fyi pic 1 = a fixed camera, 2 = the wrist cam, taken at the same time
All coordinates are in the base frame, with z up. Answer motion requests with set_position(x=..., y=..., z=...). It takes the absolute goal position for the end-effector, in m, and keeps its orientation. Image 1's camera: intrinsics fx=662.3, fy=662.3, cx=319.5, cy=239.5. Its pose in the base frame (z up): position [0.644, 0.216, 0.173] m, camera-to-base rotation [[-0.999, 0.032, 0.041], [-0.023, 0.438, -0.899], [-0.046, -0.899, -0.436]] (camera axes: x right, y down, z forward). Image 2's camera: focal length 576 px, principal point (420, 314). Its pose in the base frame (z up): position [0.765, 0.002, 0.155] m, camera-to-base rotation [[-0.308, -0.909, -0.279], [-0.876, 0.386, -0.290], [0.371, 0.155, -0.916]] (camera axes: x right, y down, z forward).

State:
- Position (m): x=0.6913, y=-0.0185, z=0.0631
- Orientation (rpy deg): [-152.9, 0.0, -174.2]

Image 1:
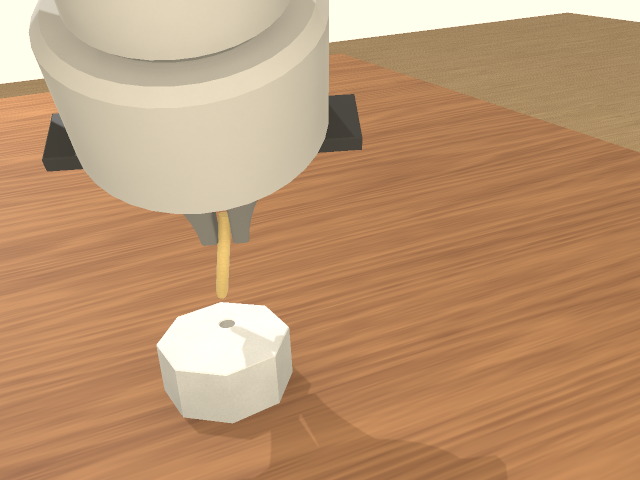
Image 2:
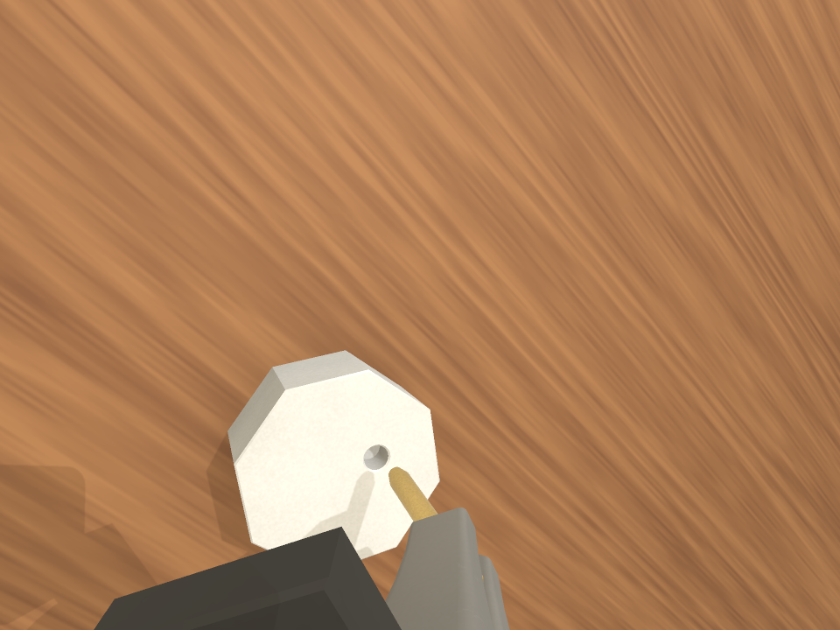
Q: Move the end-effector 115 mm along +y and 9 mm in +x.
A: set_position(x=0.7003, y=0.0965, z=0.0631)
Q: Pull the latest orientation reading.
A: [-152.9, 0.0, -174.2]
